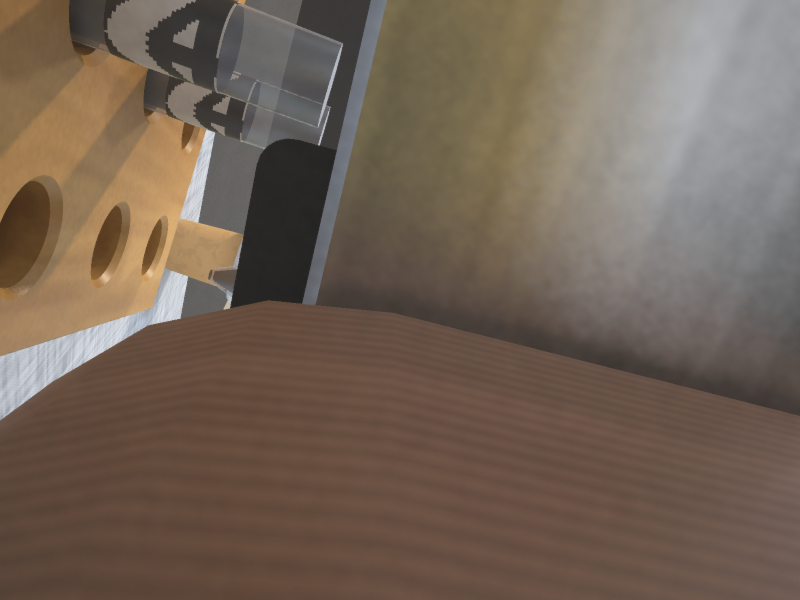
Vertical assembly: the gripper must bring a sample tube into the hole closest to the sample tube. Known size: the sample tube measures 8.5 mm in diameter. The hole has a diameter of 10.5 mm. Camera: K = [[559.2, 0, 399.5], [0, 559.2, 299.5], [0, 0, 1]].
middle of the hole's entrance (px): (155, 248)
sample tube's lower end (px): (210, 274)
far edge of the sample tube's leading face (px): (211, 275)
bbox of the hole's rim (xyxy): [143, 219, 166, 276]
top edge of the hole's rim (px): (164, 220)
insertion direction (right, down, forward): [-0.94, -0.29, -0.19]
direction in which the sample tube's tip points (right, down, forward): [-0.97, -0.25, -0.08]
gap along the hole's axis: 9.8 mm
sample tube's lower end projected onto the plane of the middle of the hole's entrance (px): (154, 258)
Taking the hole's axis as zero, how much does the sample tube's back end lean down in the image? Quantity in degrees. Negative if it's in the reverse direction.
-2.4
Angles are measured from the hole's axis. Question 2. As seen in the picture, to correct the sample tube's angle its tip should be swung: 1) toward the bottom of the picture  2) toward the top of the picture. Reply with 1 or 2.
2
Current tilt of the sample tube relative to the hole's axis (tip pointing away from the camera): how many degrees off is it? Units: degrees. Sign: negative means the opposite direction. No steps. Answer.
+6.5
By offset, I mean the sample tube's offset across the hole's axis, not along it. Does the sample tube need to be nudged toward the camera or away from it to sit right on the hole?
Toward it
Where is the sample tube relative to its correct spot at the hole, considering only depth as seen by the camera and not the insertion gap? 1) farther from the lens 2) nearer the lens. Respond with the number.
1
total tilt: 6.9°
